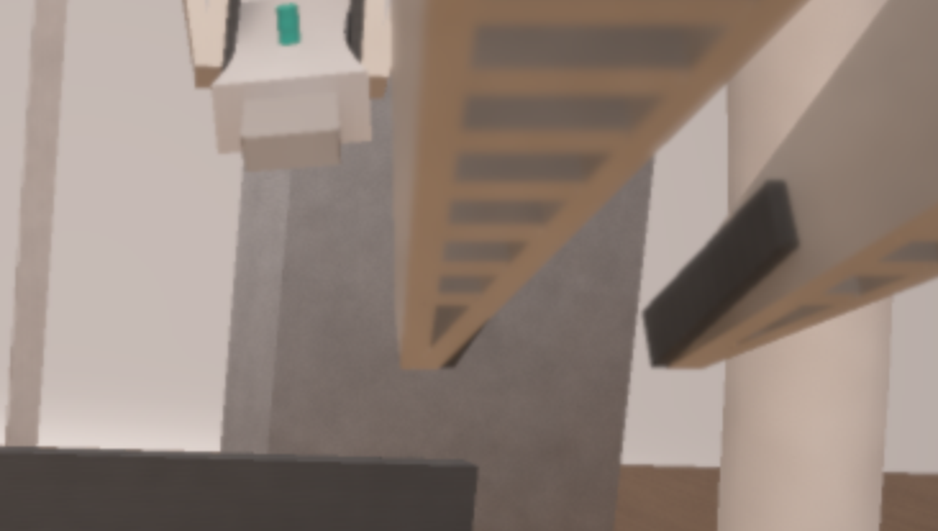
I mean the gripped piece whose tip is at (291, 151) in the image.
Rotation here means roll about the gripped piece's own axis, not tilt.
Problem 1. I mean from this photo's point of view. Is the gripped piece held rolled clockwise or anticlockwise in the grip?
anticlockwise
